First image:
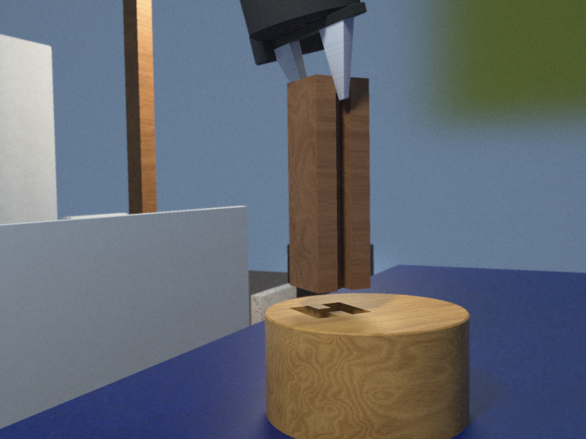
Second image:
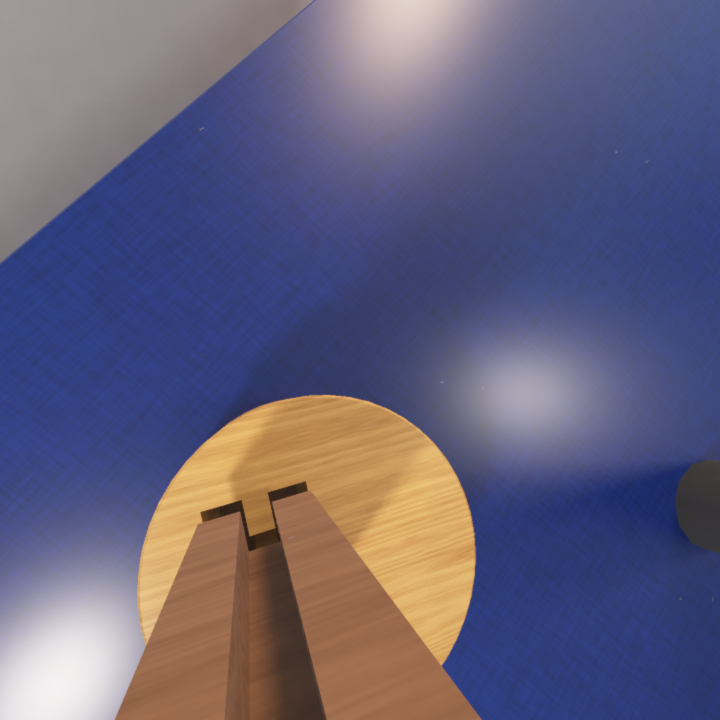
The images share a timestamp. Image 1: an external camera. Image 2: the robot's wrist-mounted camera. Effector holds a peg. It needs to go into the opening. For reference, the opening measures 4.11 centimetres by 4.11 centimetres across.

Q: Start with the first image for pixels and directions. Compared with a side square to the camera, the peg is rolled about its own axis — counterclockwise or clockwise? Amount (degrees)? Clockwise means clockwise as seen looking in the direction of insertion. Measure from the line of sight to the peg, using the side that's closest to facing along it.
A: 31° counterclockwise
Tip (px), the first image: [329, 286]
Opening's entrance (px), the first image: [329, 309]
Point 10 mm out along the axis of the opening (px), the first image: [329, 295]
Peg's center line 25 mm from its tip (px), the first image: [329, 249]
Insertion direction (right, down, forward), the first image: [0.01, 1.00, 0.06]
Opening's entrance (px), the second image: [266, 548]
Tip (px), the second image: [268, 562]
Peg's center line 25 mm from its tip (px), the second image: [272, 591]
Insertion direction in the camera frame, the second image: [-0.25, 0.10, 0.96]
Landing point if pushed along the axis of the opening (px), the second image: [266, 548]
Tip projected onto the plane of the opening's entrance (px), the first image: [329, 309]
